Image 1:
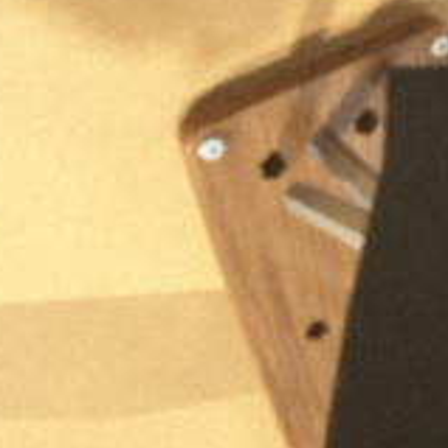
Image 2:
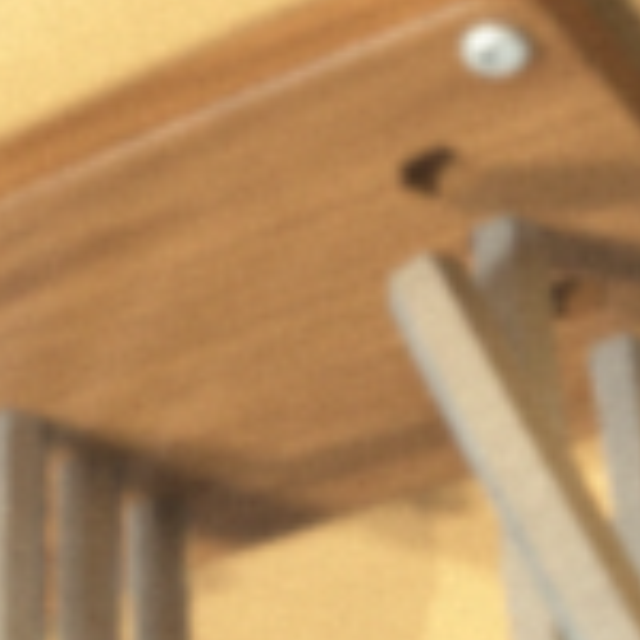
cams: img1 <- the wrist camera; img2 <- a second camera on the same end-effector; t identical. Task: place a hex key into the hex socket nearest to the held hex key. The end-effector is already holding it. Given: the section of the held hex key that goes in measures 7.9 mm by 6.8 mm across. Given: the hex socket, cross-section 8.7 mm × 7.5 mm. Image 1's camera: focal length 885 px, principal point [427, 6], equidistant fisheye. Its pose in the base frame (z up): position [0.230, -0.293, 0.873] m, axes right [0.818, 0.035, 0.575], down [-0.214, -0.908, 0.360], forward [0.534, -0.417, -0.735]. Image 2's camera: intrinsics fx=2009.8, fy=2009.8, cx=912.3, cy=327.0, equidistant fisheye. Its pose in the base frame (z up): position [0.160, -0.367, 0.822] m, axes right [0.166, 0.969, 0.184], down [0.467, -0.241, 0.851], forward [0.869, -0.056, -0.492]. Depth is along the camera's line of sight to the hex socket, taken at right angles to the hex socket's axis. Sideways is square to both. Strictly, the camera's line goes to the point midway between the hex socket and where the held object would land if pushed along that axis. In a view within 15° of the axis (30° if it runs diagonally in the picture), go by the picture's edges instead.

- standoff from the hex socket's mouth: 10.4 mm
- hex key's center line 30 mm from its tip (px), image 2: [561, 532]
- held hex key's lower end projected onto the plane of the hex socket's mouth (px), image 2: [417, 183]
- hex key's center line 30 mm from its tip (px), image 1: [356, 226]
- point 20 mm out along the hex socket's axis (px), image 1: [314, 209]
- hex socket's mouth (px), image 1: [274, 165]
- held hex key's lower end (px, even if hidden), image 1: [297, 195]
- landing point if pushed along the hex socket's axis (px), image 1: [277, 173]
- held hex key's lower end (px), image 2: [423, 278]
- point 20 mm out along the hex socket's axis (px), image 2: [454, 360]
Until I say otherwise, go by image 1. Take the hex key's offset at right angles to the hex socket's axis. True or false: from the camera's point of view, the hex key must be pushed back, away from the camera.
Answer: False
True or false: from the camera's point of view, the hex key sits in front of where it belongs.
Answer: False
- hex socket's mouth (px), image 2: [441, 172]
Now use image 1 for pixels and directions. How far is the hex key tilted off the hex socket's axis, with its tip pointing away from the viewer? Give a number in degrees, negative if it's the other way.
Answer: 19
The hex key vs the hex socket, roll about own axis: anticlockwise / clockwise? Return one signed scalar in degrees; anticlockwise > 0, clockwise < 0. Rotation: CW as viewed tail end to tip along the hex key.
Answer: -4
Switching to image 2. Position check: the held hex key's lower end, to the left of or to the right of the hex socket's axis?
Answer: left
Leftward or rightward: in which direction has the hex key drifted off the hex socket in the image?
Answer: Leftward
